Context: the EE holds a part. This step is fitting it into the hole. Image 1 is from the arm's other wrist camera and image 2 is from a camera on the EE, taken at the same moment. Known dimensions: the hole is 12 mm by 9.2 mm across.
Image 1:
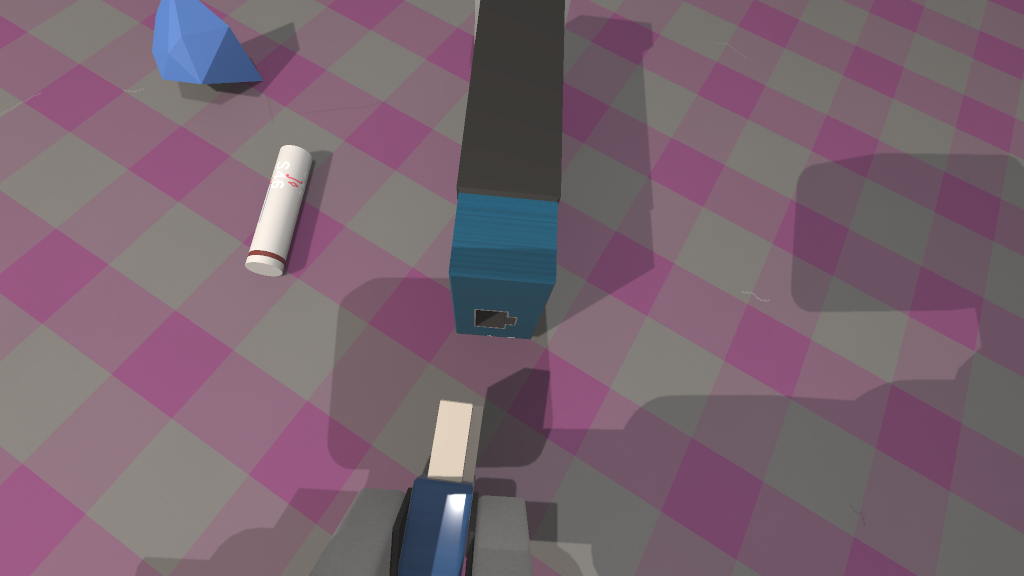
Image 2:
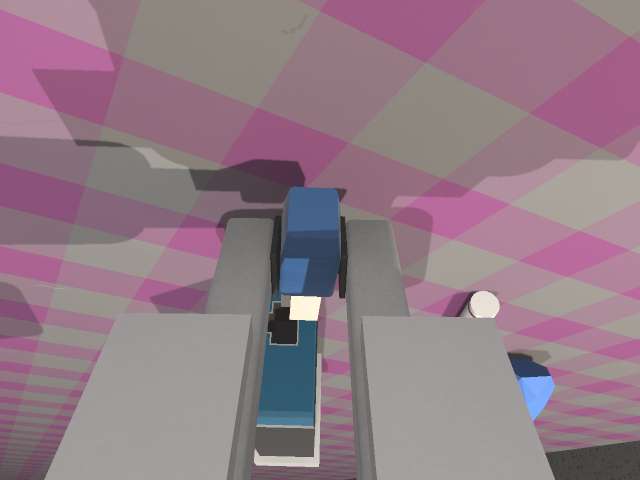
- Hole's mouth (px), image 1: (490, 319)
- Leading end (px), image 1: (458, 403)
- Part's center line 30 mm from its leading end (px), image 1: (433, 562)
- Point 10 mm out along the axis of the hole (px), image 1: (487, 361)
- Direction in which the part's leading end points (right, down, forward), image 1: [0.12, -0.94, 0.33]
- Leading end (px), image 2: (303, 298)
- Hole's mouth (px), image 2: (284, 322)
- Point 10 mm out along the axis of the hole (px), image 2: (283, 309)
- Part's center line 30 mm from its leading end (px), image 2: (311, 230)
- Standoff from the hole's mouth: 20 mm
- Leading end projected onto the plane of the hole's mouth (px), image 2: (304, 326)
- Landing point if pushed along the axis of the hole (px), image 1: (467, 316)

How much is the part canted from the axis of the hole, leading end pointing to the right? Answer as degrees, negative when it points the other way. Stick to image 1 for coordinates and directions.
3

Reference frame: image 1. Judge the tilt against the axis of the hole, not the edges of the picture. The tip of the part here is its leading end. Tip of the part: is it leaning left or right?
Right.

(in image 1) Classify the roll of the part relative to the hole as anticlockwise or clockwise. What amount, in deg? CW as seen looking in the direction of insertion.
Anticlockwise, 1°

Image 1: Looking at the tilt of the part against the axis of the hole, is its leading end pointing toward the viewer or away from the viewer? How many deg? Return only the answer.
Toward, 4°

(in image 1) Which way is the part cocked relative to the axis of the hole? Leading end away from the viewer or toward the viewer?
Toward

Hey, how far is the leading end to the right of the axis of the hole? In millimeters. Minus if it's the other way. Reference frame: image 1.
-5

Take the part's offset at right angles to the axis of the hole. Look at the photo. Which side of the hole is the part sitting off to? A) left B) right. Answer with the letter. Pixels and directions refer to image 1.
A
